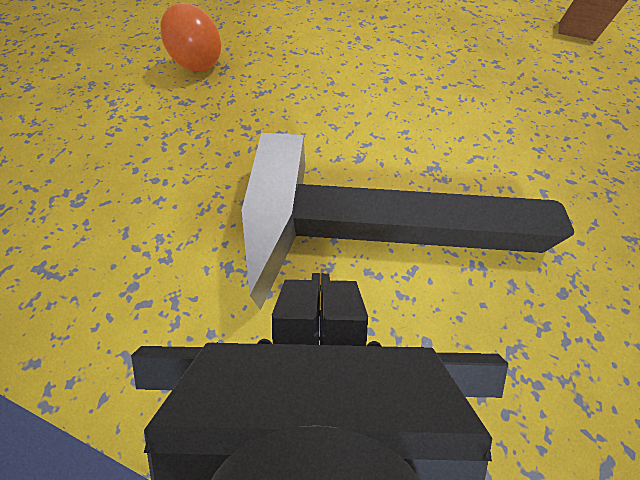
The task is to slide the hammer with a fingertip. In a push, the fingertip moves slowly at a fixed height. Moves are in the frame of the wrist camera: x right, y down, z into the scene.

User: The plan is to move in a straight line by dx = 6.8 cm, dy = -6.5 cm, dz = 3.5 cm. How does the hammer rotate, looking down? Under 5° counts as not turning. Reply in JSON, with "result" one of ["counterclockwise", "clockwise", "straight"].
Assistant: {"result": "counterclockwise"}

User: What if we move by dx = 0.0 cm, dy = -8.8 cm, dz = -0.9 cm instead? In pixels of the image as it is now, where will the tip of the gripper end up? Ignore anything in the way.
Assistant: (320, 126)

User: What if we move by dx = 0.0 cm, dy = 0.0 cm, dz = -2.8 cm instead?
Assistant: (320, 304)

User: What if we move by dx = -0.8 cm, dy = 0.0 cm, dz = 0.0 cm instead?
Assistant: (306, 292)
